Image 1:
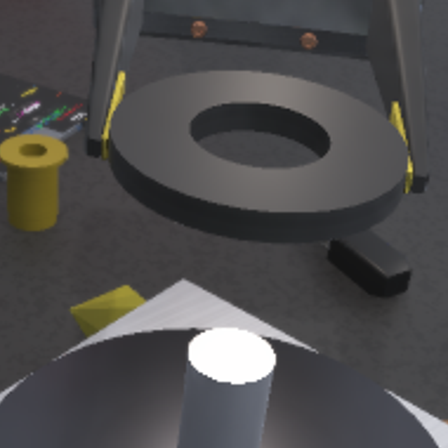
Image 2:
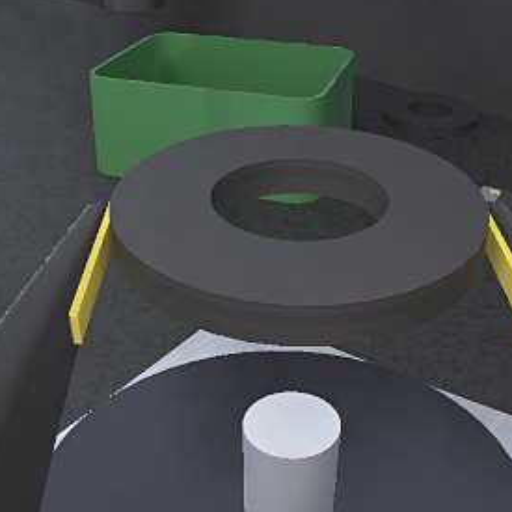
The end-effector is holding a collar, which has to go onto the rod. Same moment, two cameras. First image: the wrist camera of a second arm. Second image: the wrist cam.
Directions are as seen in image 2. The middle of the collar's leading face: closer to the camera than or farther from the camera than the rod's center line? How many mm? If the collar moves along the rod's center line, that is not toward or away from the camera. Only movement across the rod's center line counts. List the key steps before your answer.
Image 2: leading end at [298, 232], rod at [292, 423]
Image 1: leading end at [256, 163], rod at [231, 354]
Let g be the gap along the axis, d the offset away from image 2's camera, and s the offset to the right in image 2
s ≈ 0.0 mm
In image 2 it looks 33.5 mm out along the axis: 0.72 g + 0.7 d = 33.5
In image 1 it looks 42.4 mm out along the axis: 0.79 g - 0.61 d + 0.01 s = 42.4
Solving: g = 50.5 mm, d = -4.1 mm
So: Closer, 4.1 mm
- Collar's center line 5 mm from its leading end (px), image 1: [259, 143]
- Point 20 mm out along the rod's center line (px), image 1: [241, 286]
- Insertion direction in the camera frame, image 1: [0.00, 0.77, 0.64]
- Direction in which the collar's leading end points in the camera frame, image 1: [0.01, 0.77, 0.64]
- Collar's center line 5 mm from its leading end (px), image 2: [299, 208]
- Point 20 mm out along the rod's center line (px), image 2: [294, 353]
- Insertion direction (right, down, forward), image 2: [0.00, 0.92, 0.38]
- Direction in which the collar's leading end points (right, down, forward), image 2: [-0.01, 0.92, 0.39]
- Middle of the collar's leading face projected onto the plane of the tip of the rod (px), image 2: [291, 436]
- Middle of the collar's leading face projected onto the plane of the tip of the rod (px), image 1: [233, 344]

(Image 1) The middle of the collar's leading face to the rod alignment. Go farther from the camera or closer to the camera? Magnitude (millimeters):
Closer, 4.0 mm
